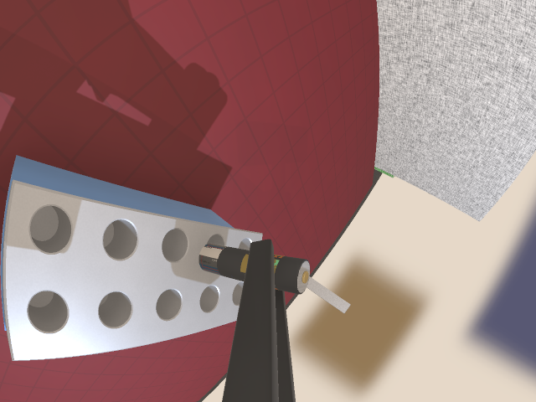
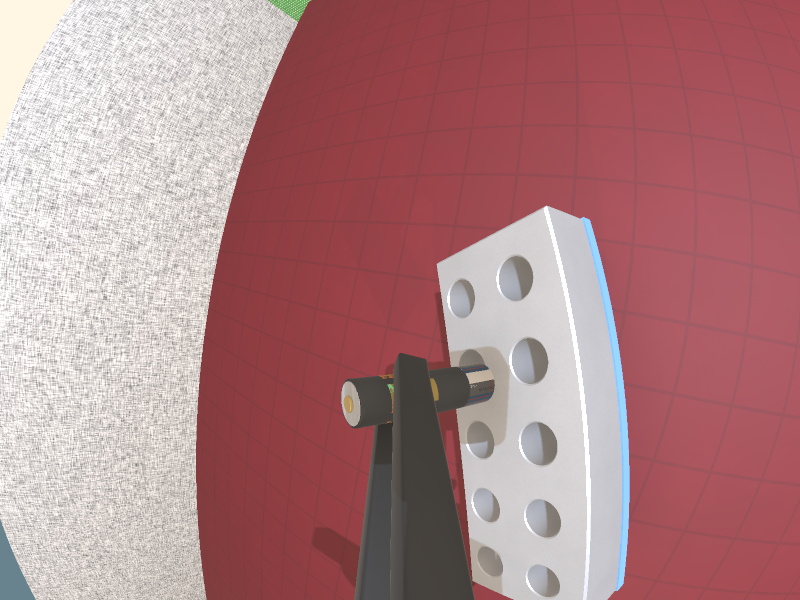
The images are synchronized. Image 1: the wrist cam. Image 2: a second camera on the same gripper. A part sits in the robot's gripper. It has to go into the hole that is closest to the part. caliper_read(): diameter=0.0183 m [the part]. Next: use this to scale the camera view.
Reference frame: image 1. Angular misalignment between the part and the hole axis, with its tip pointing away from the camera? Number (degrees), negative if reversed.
0
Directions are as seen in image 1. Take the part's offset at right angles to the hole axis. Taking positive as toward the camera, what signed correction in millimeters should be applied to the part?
-6.0 mm
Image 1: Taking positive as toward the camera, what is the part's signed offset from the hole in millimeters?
+6.0 mm
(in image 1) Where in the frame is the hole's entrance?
(216, 248)
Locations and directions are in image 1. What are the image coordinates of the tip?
(208, 257)
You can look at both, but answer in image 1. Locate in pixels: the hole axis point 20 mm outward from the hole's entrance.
(240, 253)
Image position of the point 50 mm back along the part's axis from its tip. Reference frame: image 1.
(277, 272)
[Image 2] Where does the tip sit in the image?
(480, 382)
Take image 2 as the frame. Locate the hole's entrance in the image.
(470, 369)
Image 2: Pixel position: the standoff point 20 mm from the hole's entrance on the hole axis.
(437, 374)
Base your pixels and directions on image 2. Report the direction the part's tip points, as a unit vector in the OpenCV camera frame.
[0.85, 0.01, 0.53]
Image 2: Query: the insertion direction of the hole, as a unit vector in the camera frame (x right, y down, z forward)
[0.85, 0.01, 0.53]
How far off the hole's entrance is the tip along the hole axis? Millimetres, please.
0.2 mm
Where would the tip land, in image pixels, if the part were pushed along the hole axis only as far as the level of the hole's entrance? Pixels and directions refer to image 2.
(481, 382)
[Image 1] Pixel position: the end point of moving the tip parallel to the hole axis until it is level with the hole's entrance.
(208, 257)
